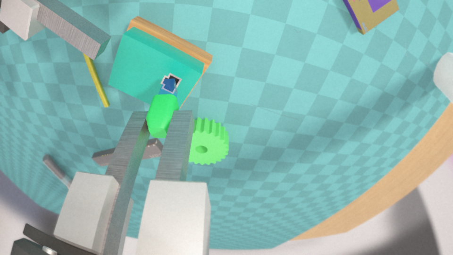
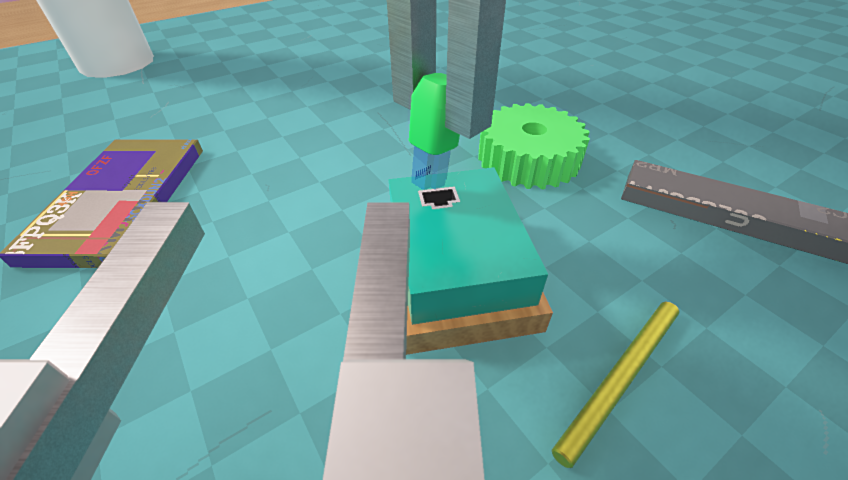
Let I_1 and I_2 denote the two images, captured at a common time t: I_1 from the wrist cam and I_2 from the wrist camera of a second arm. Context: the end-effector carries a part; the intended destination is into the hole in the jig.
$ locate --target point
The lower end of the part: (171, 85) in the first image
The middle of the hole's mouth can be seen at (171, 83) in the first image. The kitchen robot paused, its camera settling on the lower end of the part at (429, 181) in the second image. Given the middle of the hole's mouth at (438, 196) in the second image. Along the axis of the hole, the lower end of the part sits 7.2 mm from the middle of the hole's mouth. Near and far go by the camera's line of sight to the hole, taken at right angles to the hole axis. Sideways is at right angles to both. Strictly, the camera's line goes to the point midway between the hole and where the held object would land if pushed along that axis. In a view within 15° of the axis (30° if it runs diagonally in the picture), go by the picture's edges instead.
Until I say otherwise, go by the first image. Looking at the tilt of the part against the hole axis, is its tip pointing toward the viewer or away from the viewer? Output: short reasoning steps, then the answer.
If it were straight, the part would be seen about 36° from end-on
It's seen about 42° from end-on
Its back end leans 42 - 36 = 6° away from the viewer, so its tip points toward the viewer
Answer: toward
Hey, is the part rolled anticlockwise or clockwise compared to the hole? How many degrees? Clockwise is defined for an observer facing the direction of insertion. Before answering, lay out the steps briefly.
Across its tip, its midline runs from (164, 85) to (178, 85)
Matched to the hole, that would run from (165, 82) to (177, 88)
So it's rolled about 34° anticlockwise
Answer: 34 deg anticlockwise
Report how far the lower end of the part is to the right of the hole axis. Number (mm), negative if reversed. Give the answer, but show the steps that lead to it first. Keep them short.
Tip at (171, 85), hole at (171, 83)
Gap along the axis ≈ 7.2 mm
Pushed straight in, it lands at (173, 79)
Its miss has a component of 0.6 px to the right
Scale that way ≈ 1.47 px/mm
Offset = 0.6 / 1.47 = 0.4 mm
Answer: 0.4
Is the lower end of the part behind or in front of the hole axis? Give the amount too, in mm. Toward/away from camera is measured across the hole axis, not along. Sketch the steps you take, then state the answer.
The first image: tip at (171, 85), hole at (171, 83)
The second image: tip at (429, 181), hole at (438, 196)
Let g be the gap along the axis, d the offset away from the first image's camera, and s the offset to the right in the first image
s ≈ 0.4 mm
In the first image it looks 1.1 mm out along the axis: 0.57 g + 0.82 d = 1.1
In the second image it looks -3.6 mm across the axis (right is positive): 0.95 d - 0.3 s = -3.6
Solving: g = 7.2 mm, d = -3.7 mm
Answer: 3.7 mm in front
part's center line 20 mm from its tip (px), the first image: (164, 108)
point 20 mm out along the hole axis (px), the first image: (164, 101)
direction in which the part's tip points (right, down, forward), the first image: [0.00, -0.79, 0.61]
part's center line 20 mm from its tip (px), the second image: (434, 129)
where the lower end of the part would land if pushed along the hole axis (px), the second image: (429, 197)
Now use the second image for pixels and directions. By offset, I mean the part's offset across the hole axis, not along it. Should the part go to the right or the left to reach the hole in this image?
The right
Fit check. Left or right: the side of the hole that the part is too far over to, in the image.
Left
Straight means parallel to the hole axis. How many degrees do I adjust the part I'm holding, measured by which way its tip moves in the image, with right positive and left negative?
5°
